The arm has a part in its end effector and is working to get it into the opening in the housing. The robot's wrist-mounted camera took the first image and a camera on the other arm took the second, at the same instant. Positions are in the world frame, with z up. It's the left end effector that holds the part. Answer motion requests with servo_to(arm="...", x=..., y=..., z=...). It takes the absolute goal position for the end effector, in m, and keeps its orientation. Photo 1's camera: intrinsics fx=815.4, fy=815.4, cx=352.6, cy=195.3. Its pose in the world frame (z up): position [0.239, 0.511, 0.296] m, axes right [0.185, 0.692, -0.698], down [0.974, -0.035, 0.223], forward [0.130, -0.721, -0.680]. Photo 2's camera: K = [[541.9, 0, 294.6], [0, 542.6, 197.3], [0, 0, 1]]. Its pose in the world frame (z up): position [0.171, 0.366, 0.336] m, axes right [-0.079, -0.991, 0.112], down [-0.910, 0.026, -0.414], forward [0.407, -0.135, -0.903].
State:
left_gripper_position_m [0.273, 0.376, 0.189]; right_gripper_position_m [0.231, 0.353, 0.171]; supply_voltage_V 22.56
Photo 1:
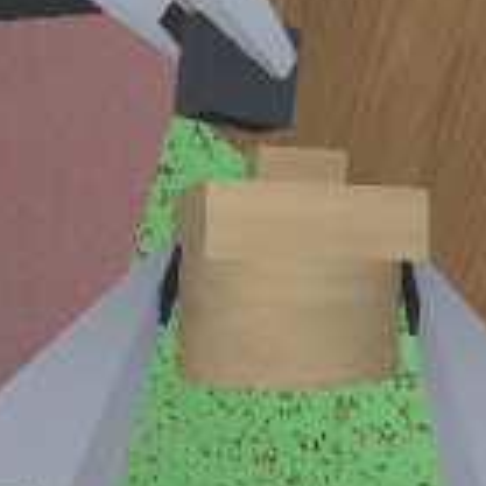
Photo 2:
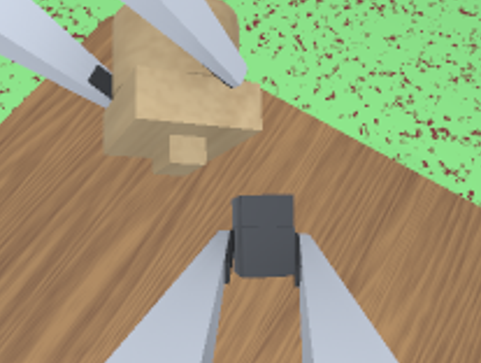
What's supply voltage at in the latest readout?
22.56 V
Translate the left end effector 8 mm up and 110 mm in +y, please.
servo_to(arm="left", x=0.273, y=0.486, z=0.197)
